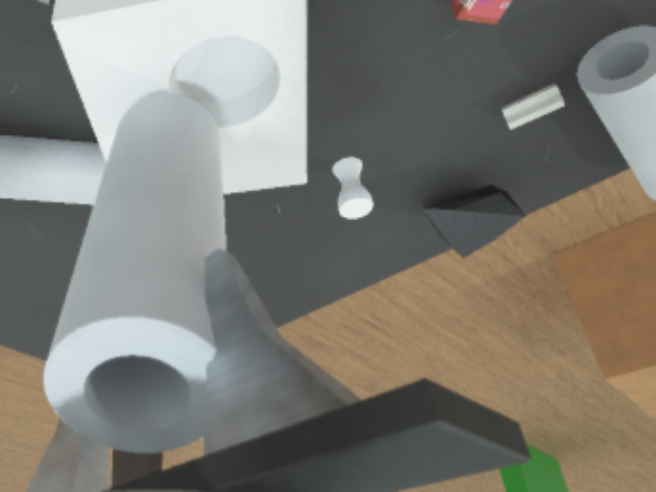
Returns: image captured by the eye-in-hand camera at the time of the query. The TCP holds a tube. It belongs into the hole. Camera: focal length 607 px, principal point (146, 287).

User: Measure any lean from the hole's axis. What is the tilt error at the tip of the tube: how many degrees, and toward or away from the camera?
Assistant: 21° away from the camera
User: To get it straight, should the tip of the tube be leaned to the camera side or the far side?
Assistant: Lean it 21° to the camera side.
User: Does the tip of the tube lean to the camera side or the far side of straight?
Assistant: It leans to the far side, by 21°.
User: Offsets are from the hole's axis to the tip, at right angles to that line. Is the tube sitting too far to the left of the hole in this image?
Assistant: Yes
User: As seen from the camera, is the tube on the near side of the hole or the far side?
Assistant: far
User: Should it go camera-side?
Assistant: Yes.
